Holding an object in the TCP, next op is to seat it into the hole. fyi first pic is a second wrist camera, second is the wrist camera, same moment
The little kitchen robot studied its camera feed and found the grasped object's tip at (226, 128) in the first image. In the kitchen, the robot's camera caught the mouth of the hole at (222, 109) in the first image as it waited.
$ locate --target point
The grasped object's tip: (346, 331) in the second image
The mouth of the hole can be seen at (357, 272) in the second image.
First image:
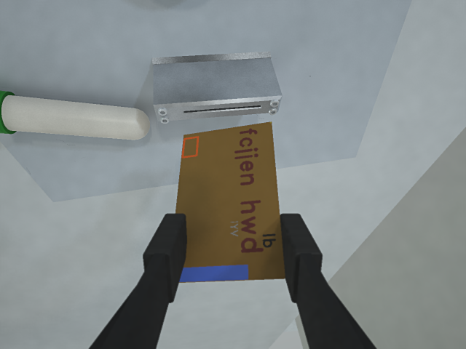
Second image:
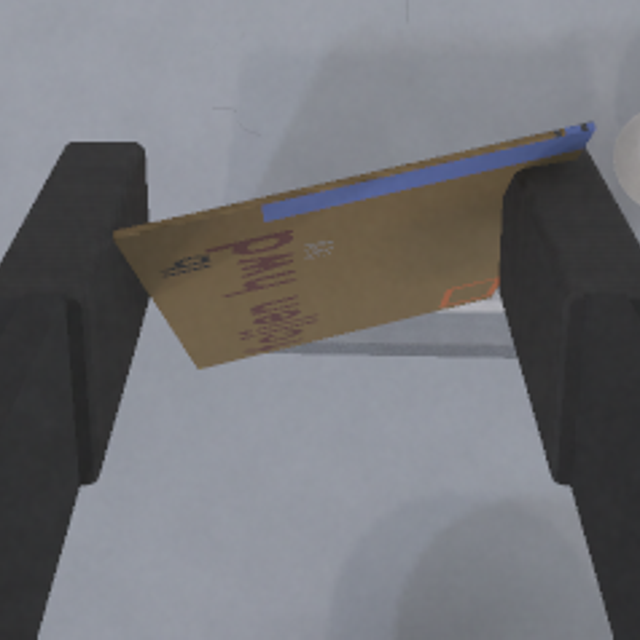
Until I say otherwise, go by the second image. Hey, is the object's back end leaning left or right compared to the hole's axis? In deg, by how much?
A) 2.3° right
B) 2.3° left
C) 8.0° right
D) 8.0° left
C
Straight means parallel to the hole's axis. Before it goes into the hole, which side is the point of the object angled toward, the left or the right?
It's angled toward the left.
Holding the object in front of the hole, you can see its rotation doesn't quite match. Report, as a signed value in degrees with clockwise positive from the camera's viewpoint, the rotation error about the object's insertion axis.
-15.8 degrees
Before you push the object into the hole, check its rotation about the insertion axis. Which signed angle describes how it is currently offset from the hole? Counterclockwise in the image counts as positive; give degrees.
+15.8°
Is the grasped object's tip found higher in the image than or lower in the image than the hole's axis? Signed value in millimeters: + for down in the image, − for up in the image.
17.8
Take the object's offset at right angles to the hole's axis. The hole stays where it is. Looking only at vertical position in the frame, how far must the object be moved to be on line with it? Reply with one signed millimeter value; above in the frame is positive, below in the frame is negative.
+17.8 mm
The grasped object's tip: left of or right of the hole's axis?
right
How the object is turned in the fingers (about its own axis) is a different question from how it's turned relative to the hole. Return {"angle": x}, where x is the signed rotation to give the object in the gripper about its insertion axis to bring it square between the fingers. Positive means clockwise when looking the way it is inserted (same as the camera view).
{"angle": 13.4}
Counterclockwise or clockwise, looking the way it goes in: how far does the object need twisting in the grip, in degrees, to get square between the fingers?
clockwise, 13.4 degrees
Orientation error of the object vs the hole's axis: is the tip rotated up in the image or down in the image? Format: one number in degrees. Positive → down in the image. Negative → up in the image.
0.7
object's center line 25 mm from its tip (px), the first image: (225, 164)
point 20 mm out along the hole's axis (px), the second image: (346, 248)
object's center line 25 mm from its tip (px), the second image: (349, 300)
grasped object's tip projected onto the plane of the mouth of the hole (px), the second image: (365, 358)
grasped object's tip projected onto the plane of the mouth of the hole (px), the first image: (220, 90)
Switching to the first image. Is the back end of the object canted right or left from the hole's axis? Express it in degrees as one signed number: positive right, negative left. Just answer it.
-8.0
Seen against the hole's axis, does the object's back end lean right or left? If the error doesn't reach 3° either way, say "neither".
left
